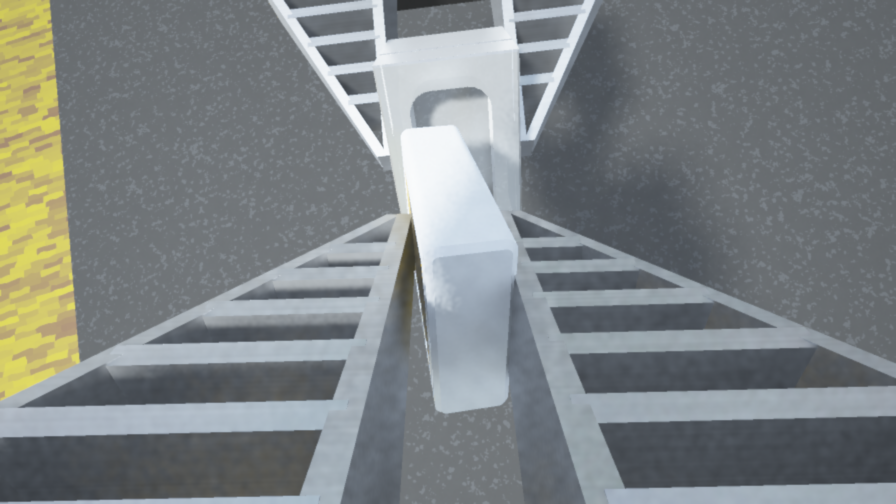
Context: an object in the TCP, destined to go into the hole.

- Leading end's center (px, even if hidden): [433, 197]
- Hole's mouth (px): [456, 169]
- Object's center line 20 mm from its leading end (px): [450, 259]
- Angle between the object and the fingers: 9 degrees
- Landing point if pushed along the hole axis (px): [434, 168]
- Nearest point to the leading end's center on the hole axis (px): [458, 198]

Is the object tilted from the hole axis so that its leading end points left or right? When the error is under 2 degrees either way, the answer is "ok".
Left

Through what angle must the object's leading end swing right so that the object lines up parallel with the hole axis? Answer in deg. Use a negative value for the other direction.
8

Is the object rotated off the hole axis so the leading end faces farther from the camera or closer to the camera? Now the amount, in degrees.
0 degrees

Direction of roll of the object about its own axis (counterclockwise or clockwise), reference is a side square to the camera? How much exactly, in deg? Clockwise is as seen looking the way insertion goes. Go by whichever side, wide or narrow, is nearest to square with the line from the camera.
11 degrees clockwise

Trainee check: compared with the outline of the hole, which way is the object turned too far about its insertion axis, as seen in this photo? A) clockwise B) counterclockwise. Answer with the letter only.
A

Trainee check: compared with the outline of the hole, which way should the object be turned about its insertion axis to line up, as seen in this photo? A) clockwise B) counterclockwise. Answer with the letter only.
B

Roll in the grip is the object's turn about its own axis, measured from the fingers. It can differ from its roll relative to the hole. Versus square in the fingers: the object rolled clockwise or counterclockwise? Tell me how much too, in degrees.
0 degrees
